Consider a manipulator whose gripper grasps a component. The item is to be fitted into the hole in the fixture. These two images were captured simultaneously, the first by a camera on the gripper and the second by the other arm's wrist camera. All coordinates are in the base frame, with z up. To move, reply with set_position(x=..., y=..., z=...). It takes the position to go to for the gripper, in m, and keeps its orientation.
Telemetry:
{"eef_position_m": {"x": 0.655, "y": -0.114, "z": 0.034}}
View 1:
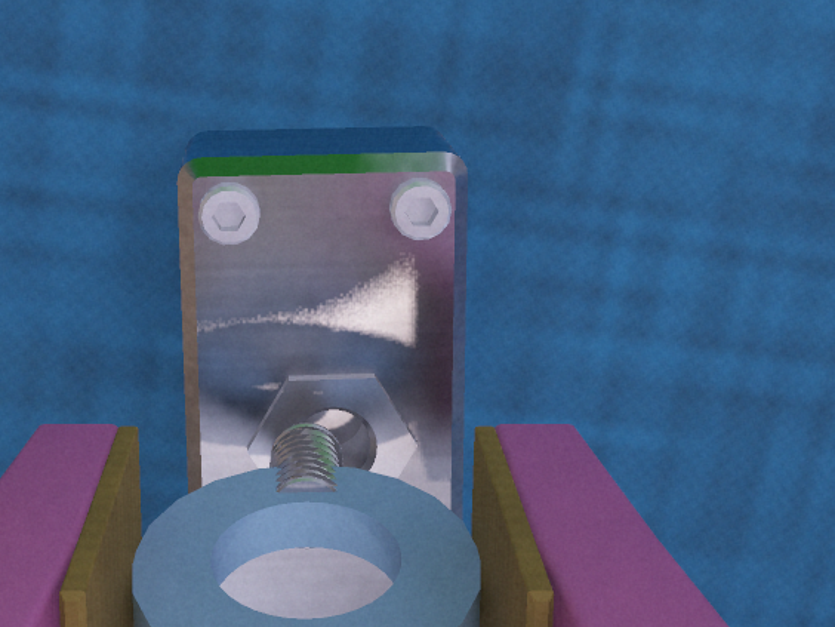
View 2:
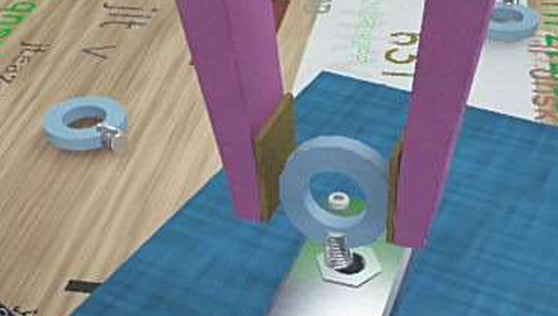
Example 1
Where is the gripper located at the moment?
{"x": 0.655, "y": -0.114, "z": 0.034}
